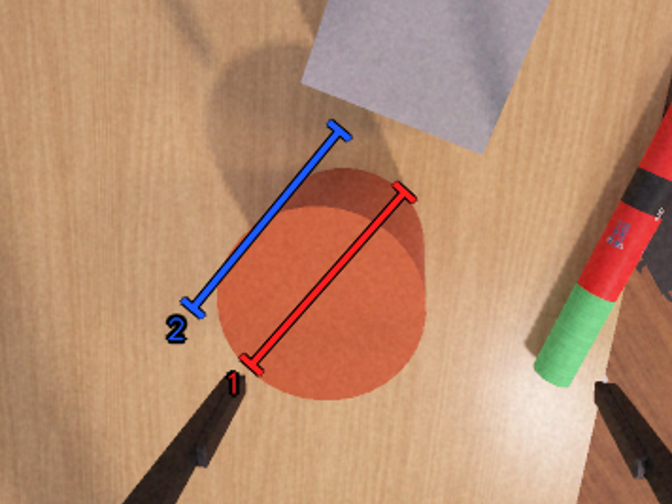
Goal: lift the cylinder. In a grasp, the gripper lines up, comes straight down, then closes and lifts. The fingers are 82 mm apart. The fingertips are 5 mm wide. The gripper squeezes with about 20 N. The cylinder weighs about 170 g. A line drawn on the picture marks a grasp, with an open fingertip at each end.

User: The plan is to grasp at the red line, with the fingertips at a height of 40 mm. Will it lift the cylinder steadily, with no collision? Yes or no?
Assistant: Yes
